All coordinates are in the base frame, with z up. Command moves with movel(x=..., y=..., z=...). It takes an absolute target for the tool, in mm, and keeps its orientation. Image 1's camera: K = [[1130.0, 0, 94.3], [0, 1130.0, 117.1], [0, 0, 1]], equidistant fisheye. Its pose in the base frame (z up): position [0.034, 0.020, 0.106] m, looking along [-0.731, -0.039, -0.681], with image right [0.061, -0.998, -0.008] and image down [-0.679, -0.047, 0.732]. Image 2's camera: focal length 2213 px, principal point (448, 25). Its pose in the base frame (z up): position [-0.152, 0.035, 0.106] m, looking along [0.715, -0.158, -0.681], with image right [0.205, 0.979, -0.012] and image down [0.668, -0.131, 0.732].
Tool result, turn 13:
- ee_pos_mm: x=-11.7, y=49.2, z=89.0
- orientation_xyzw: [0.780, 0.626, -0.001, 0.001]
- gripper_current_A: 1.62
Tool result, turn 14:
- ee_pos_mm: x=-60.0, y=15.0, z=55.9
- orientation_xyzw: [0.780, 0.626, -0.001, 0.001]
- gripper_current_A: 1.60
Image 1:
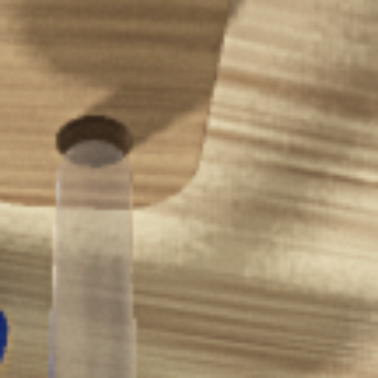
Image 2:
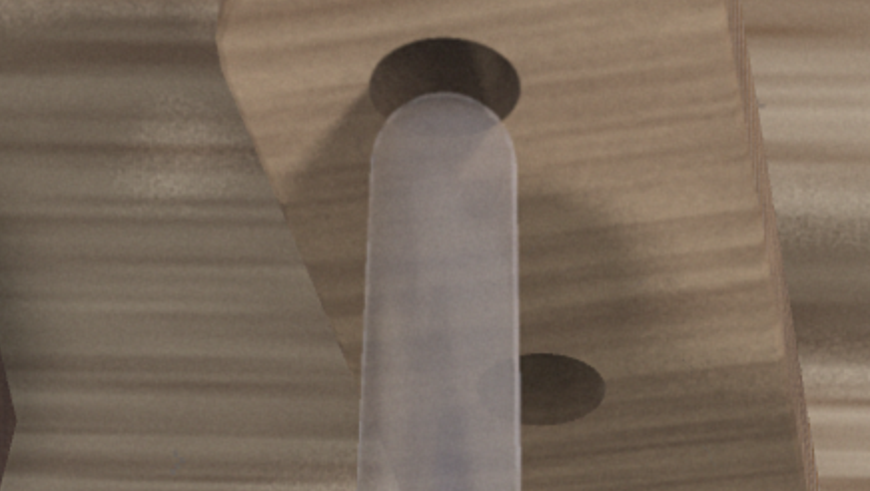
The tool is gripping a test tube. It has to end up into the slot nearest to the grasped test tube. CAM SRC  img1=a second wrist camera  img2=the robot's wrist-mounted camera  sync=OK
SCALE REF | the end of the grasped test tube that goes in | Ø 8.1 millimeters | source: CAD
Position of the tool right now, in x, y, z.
x=-60.0, y=15.0, z=55.9
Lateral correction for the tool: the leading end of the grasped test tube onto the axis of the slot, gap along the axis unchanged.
movel(x=-60.3, y=15.1, z=55.9)
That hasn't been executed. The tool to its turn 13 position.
movel(x=-11.7, y=49.2, z=89.0)
